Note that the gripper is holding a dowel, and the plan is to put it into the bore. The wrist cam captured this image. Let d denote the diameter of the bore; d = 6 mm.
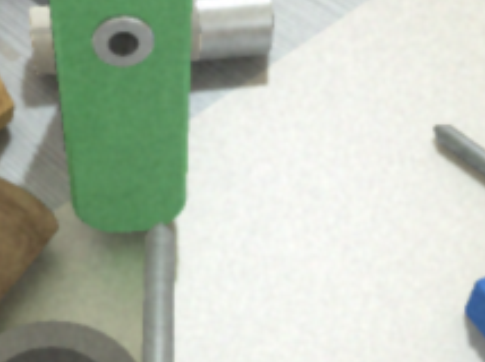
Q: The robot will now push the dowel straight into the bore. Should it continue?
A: Not yet. Swing the dowel's back end 4 degrees right and 5 degrees away from the camera, pivoting on its tip. Shift the dowel 4.4 mm left and 15.2 mm towards the camera. Then push it straight in.

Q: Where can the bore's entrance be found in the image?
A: (123, 44)

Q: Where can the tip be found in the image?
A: (159, 225)

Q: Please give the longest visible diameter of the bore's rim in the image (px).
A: 31

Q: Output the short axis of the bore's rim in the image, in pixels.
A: 24

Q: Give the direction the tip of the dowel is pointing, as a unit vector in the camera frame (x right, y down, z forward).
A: [0.04, -0.75, 0.66]

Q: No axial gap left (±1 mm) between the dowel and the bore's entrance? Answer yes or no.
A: no

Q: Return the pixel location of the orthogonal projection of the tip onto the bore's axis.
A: (131, 171)

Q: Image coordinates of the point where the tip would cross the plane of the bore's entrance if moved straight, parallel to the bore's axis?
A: (149, 100)

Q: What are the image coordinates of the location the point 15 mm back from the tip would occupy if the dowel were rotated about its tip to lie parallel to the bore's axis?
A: (165, 290)
